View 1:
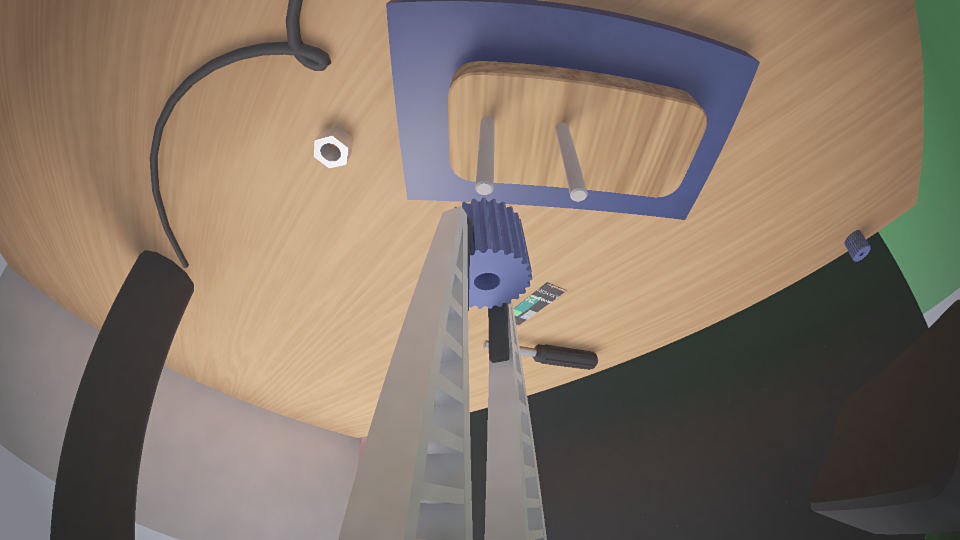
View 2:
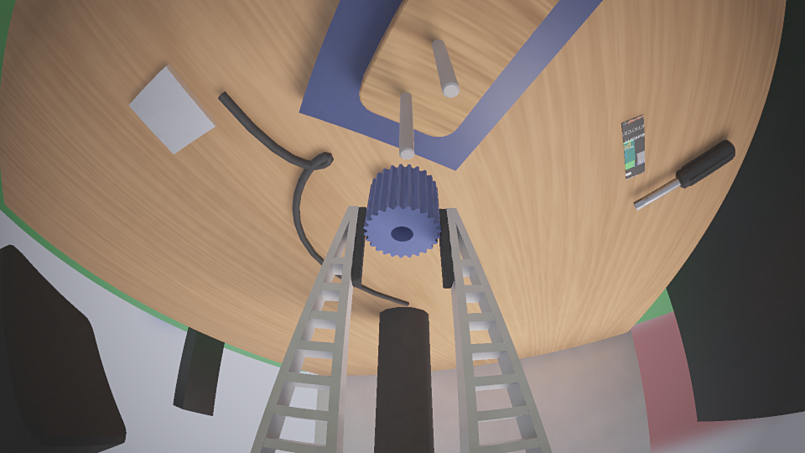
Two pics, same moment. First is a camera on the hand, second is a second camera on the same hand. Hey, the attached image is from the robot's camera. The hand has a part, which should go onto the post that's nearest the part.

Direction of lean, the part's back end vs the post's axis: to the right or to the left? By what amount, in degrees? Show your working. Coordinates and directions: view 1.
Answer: Leading end at (482, 229)
10 mm back along its center line: (484, 255)
If it were straight, that would be at (480, 257)
The difference has a component of 3.6 px to the right
At about 3.81 px/mm, that's 3.6 / 3.81 = 0.9 mm
Its back end leans asin(0.9 / 10) = 5° that way, so its leading end points to the left
Answer: 5 deg right
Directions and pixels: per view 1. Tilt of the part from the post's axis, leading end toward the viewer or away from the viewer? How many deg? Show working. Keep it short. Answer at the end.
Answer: If it were straight, the part would be seen about 46° from end-on
It's seen about 42° from end-on
Its back end leans 46 - 42 = 4° toward the viewer, so its leading end points away from the viewer
Answer: 4 deg away
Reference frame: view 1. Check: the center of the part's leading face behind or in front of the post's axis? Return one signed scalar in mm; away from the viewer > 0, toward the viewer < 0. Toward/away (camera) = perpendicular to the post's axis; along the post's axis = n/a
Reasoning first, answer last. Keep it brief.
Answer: View 1: leading end at (482, 229), post at (484, 189)
View 2: leading end at (403, 191), post at (406, 154)
Let g be the gap along the axis, d the offset away from view 1's camera, and s the offset to the right in view 1
s ≈ -0.1 mm
In view 1 it looks 11.4 mm out along the axis: 0.64 g + 0.77 d = 11.4
In view 2 it looks -1.1 mm across the axis (right is positive): 0.89 d + 0.46 s = -1.1
Solving: g = 19.2 mm, d = -1.2 mm
Answer: -1.2
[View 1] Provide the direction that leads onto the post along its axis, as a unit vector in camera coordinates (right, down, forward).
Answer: [0.04, -0.79, 0.61]
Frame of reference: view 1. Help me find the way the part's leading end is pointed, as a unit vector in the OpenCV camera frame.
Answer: [-0.06, -0.74, 0.67]
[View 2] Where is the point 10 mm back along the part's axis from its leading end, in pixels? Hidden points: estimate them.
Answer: (403, 212)
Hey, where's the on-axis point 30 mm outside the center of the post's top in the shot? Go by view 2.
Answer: (407, 217)
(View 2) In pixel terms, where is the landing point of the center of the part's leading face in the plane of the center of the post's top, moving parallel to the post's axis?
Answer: (403, 153)
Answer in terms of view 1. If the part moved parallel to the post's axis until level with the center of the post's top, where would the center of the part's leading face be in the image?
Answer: (484, 186)
